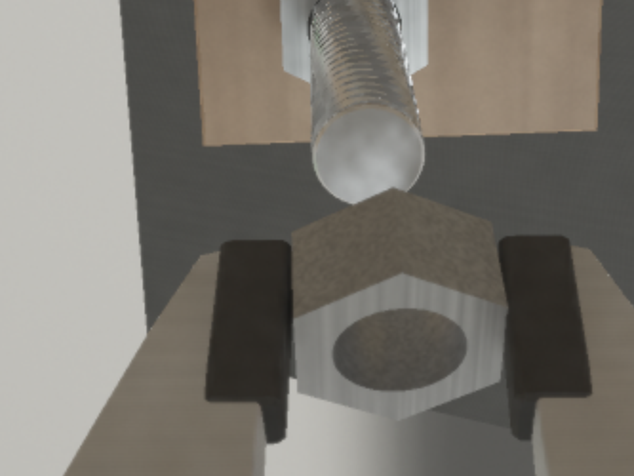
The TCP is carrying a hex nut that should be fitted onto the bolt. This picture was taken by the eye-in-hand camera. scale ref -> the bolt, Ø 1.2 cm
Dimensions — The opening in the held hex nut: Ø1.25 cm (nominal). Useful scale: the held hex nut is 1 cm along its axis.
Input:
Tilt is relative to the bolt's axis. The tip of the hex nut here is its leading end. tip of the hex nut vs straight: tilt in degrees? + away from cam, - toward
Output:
-19°
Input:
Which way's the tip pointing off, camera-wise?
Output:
Toward the camera.
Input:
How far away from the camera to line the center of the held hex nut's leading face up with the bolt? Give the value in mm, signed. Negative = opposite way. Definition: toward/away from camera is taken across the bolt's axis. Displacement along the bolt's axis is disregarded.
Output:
-8.0
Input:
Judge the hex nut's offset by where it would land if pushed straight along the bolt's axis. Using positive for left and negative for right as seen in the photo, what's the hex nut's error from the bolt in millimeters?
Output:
-0.9 mm
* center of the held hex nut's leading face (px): [391, 262]
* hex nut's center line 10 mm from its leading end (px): [399, 349]
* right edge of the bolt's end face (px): [424, 150]
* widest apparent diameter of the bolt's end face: 112 px
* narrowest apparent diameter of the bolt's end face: 101 px
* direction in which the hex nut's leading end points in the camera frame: [-0.06, -0.58, 0.81]
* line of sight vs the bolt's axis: 27°
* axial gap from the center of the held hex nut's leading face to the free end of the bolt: 7.0 mm
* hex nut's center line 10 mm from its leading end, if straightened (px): [398, 322]
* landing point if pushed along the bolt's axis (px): [386, 225]
